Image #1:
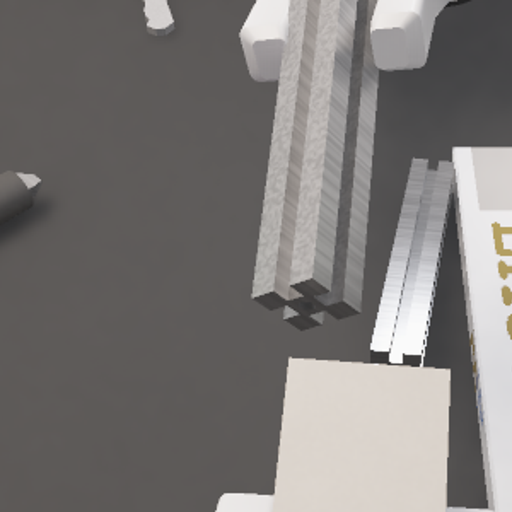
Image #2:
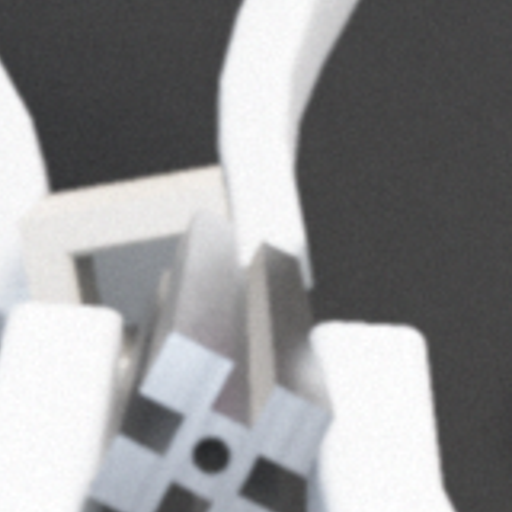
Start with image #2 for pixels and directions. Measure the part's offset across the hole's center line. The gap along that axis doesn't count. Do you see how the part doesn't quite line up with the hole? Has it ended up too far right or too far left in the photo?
It's ended up too far right.
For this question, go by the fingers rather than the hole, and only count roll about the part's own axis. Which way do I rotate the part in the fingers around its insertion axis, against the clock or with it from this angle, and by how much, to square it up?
Against the clock, 24°
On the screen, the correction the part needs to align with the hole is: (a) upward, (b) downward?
(b) downward
